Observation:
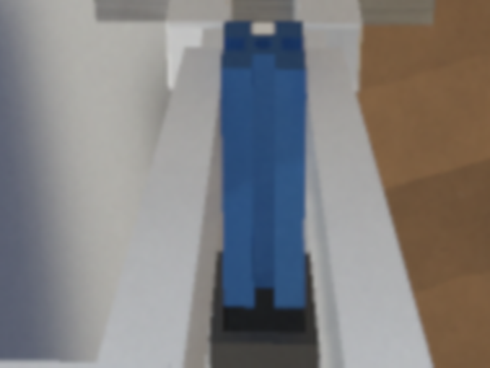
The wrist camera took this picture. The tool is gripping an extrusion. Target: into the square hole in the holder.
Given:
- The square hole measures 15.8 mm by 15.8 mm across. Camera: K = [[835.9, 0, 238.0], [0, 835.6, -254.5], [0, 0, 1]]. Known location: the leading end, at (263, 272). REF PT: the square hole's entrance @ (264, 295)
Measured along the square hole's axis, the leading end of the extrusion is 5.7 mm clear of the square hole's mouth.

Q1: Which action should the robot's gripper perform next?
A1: It's lined up and straight, so push it straight in.
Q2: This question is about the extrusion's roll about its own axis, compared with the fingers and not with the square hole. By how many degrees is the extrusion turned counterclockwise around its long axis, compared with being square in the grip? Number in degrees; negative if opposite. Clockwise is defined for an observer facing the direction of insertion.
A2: 0.0
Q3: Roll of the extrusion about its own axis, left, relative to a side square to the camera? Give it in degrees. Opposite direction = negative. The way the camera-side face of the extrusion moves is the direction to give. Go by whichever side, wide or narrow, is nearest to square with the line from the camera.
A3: 0.1
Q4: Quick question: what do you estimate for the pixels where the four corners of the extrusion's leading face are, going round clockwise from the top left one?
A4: (227, 240), (300, 242), (304, 307), (223, 306)
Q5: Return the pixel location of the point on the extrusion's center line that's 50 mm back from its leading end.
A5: (263, 45)
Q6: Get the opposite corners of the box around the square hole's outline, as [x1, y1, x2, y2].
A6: [222, 261, 306, 332]
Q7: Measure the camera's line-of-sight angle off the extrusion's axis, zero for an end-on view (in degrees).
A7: 44.1 degrees
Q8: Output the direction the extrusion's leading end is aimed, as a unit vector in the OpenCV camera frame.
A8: [0.01, 0.97, 0.24]
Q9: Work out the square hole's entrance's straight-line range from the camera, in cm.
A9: 19.7 cm
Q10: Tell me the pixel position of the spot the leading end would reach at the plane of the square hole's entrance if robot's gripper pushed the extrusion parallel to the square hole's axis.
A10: (264, 296)
